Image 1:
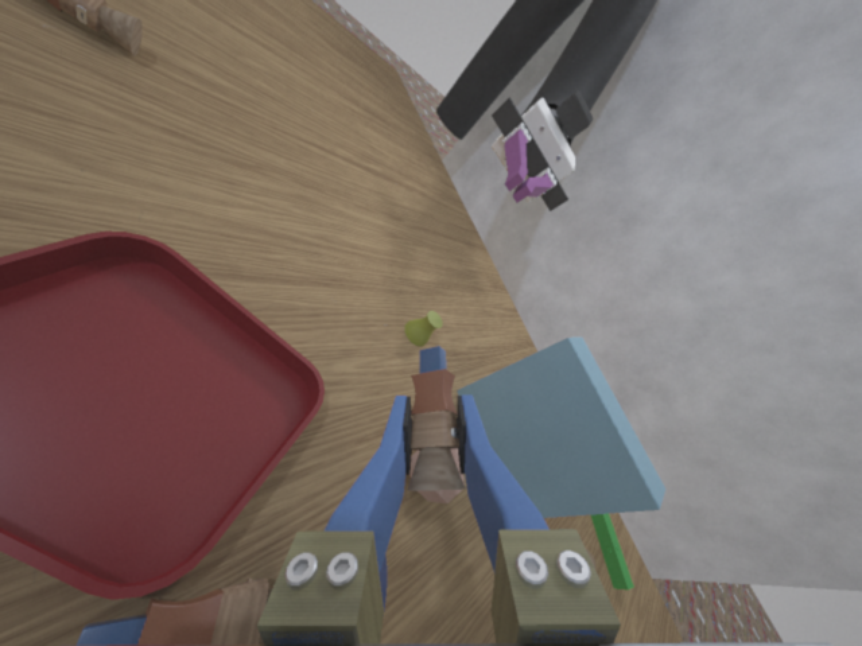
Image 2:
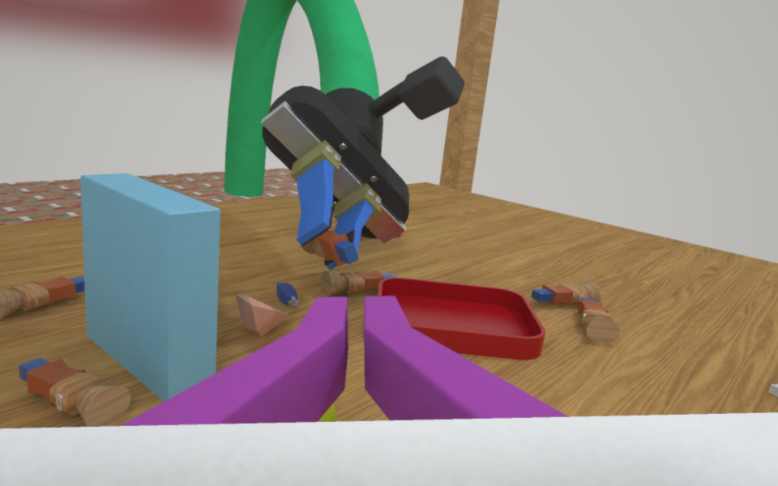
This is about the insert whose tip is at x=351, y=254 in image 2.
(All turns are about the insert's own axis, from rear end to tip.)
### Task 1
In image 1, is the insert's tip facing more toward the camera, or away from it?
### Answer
Away
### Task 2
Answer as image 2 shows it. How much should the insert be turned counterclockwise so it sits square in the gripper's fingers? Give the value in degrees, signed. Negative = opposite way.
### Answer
26
